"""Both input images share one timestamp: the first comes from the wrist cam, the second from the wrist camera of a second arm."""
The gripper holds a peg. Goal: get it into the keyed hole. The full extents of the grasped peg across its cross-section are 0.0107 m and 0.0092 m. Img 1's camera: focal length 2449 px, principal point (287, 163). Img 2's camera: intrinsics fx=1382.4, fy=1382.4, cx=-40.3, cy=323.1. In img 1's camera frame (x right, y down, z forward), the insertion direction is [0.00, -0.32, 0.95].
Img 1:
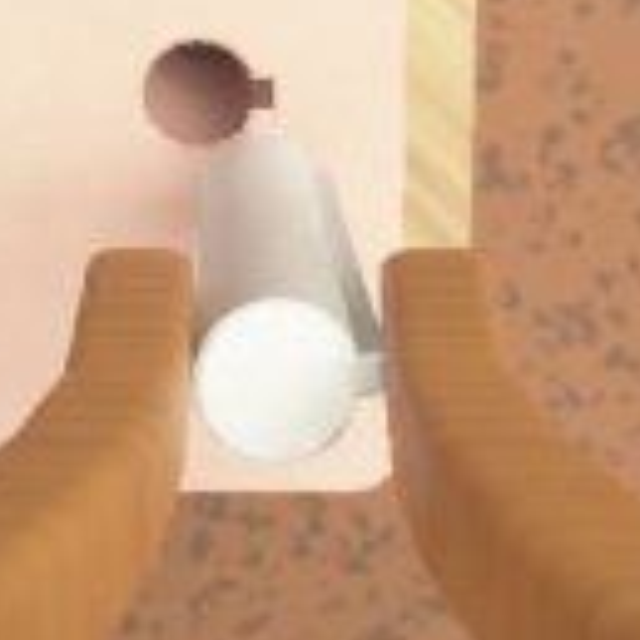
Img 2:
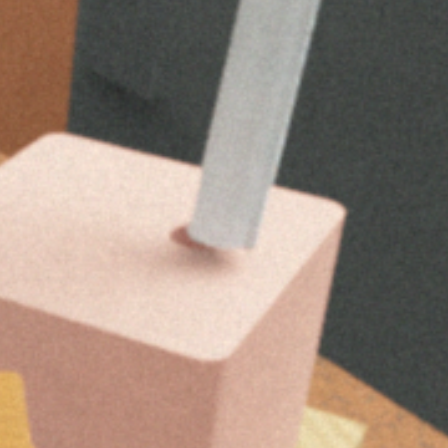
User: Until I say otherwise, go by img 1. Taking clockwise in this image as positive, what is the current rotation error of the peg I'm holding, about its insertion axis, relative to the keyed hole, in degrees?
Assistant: -5°
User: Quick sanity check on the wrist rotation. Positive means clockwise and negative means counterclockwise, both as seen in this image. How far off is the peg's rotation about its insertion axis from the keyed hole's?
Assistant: -5°
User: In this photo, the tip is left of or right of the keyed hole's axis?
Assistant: Right
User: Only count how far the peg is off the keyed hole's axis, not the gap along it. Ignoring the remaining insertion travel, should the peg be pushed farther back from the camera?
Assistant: No.
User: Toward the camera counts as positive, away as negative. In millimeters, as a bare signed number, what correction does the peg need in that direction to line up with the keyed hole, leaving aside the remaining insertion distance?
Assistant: 6
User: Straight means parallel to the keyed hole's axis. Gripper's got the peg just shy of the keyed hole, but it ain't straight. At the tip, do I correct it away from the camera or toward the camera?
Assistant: Toward
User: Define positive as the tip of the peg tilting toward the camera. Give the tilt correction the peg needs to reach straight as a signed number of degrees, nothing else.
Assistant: 10
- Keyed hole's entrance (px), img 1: (198, 96)
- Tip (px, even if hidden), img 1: (257, 183)
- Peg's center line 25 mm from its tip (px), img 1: (262, 234)
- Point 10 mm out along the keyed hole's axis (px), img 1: (193, 132)
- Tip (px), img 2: (216, 240)
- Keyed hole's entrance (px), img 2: (198, 235)
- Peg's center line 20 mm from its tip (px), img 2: (246, 114)
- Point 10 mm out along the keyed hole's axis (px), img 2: (207, 178)
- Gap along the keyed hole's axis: 3 mm
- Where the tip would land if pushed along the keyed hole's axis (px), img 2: (213, 259)
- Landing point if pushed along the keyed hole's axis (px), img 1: (257, 171)
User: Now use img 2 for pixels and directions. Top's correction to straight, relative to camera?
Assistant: 9° toward the camera.
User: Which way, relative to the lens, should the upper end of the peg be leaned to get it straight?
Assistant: Toward the lens
